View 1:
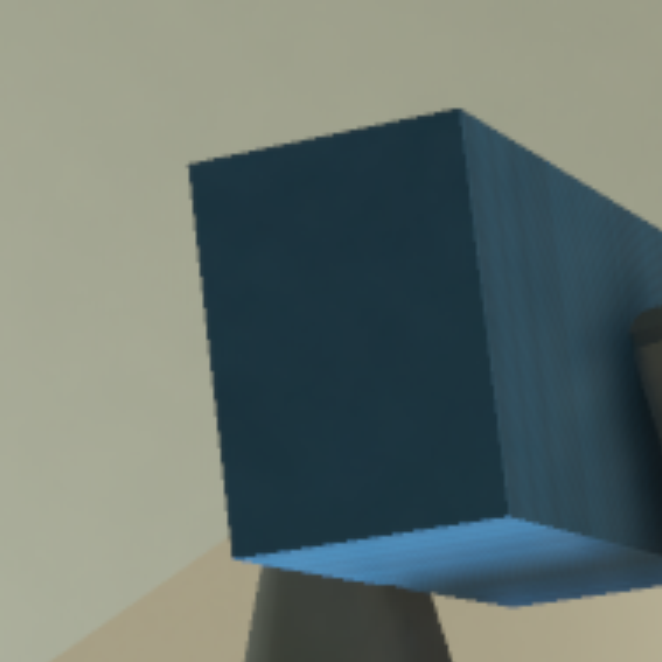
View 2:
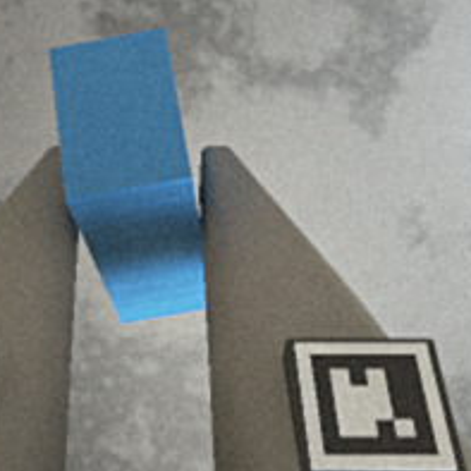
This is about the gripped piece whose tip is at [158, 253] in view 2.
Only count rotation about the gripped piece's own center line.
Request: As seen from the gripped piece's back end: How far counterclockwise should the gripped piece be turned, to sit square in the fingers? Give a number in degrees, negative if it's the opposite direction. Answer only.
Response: -8
